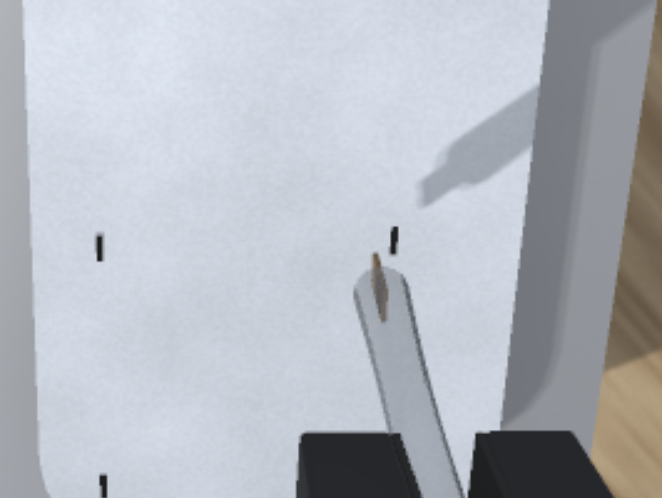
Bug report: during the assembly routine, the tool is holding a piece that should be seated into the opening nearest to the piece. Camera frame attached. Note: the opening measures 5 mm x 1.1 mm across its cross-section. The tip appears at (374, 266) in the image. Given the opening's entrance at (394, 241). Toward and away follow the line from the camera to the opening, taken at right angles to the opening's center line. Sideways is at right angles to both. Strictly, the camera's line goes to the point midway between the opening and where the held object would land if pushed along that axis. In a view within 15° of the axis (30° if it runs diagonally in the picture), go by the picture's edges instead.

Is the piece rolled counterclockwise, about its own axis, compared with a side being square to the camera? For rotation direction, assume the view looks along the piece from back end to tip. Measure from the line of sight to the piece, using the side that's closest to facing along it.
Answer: no
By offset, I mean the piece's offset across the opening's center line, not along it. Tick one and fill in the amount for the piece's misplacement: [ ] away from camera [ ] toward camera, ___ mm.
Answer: Toward camera, 3.9 mm
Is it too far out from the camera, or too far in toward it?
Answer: Too far in toward the camera, 3.9 mm.
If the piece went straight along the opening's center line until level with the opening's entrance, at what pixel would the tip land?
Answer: (359, 229)
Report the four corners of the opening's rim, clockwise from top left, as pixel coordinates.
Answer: (391, 226), (398, 226), (396, 255), (389, 255)
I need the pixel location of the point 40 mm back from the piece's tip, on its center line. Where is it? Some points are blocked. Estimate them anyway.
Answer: (416, 433)
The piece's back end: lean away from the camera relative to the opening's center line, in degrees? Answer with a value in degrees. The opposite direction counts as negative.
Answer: -7
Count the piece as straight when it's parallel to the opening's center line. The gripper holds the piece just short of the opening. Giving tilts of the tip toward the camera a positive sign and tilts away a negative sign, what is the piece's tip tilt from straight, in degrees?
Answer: -7°
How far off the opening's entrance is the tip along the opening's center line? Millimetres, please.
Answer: 10.0 mm
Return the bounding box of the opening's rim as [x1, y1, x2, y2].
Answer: [389, 226, 398, 255]
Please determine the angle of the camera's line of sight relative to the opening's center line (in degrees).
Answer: 34°
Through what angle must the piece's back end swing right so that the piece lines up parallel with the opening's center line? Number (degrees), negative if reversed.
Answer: 4
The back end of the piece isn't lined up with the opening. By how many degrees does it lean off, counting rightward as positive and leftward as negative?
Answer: -4°
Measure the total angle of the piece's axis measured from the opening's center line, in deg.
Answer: 8°
